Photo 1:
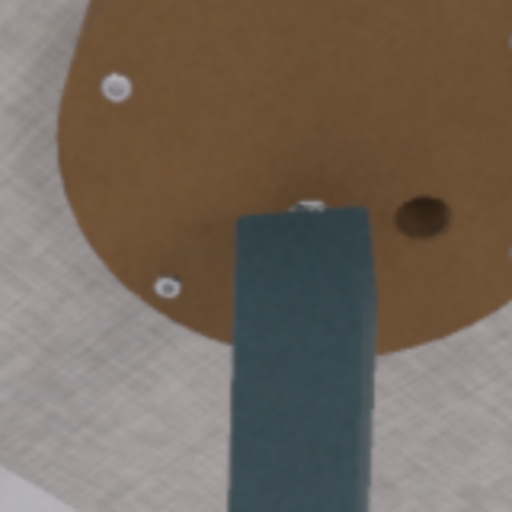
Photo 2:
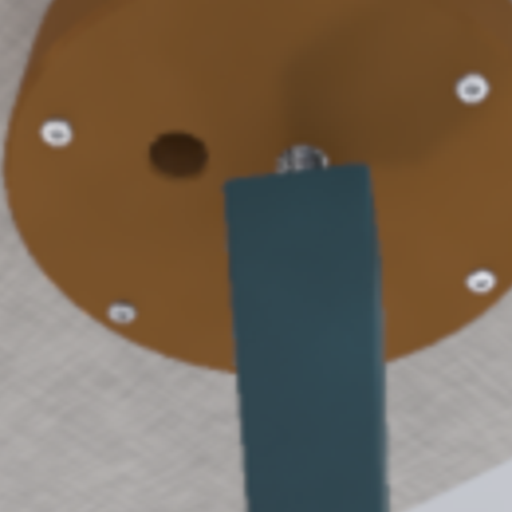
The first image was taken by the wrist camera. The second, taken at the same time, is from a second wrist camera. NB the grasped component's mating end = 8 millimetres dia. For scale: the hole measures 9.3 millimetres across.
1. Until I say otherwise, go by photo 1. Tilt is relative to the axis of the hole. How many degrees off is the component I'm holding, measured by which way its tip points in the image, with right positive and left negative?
2°
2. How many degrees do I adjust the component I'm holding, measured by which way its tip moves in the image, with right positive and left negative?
-2°
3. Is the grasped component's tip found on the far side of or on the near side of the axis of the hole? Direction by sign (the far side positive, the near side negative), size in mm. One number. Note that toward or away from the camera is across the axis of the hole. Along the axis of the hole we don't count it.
-3.3
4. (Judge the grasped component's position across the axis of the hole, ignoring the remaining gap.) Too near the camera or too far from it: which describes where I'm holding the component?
Too near the camera.
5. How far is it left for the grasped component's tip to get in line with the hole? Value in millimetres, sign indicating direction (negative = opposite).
-19.0
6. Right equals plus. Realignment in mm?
19.0 mm
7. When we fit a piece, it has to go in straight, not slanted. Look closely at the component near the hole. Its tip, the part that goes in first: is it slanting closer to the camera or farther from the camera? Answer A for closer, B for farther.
B
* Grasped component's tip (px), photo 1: (310, 217)
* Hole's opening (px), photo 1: (422, 220)
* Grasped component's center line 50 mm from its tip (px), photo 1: (302, 435)
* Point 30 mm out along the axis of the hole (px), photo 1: (442, 344)
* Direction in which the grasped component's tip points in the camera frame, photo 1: [0.04, -0.59, 0.80]
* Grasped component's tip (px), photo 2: (301, 163)
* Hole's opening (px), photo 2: (178, 157)
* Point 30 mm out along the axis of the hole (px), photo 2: (160, 300)
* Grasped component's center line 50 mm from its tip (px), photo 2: (315, 434)
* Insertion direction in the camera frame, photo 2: [0.00, -0.70, 0.71]
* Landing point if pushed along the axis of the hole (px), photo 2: (301, 161)
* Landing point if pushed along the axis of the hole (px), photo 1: (310, 216)
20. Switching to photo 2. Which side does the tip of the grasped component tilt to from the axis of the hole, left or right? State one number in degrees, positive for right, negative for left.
-3
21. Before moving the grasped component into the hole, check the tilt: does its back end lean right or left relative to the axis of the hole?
Right
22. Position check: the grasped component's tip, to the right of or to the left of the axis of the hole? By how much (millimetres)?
Right, 19.2 mm
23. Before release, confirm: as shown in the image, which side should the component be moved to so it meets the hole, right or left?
Left
